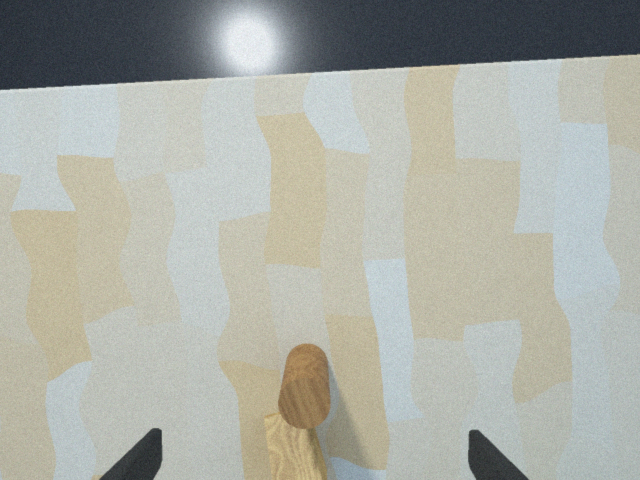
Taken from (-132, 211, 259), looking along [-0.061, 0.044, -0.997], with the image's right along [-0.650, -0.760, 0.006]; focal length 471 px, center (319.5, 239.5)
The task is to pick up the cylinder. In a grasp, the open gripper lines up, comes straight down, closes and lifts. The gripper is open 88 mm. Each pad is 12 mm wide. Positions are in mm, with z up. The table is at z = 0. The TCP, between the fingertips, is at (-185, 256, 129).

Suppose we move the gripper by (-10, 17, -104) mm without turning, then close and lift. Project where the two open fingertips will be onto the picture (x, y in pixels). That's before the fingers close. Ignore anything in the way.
(217, 377) and (390, 378)

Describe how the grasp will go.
It's held firmly, and lifts cleanly.

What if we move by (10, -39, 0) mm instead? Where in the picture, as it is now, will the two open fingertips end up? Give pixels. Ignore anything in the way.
(242, 333) and (553, 334)

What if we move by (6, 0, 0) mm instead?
(148, 429) and (455, 431)

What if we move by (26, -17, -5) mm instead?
(150, 335) and (449, 336)
